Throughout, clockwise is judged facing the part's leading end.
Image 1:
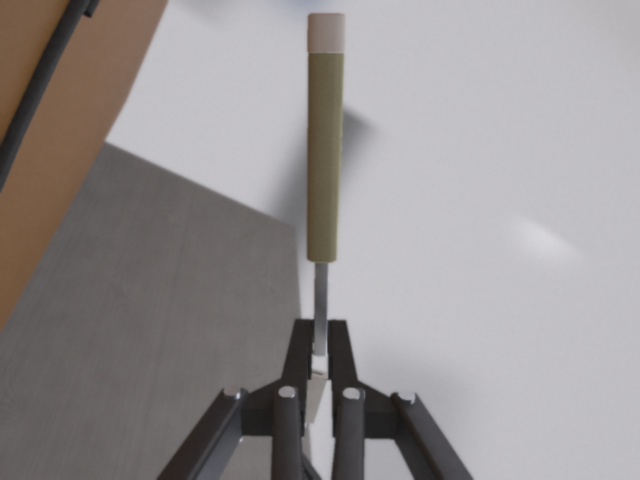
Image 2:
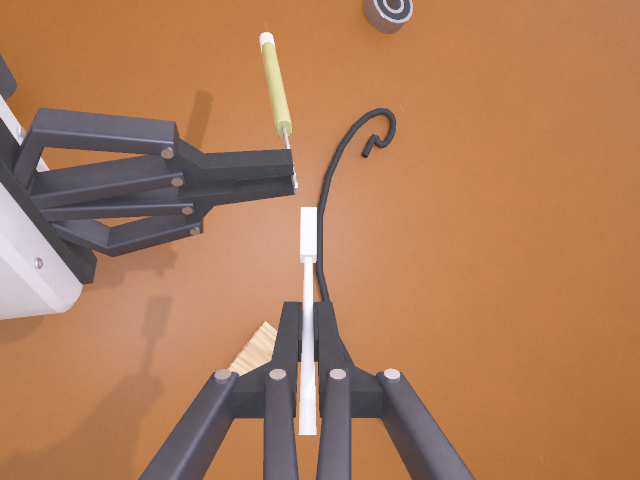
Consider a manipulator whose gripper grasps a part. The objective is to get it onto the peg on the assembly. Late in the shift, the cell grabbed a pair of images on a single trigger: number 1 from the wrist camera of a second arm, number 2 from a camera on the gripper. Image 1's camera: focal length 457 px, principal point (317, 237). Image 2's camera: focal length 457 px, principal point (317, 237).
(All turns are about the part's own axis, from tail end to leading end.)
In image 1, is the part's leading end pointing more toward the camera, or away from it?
toward
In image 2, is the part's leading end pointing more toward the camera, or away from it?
away
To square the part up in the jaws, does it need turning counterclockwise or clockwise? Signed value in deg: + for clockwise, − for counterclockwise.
0
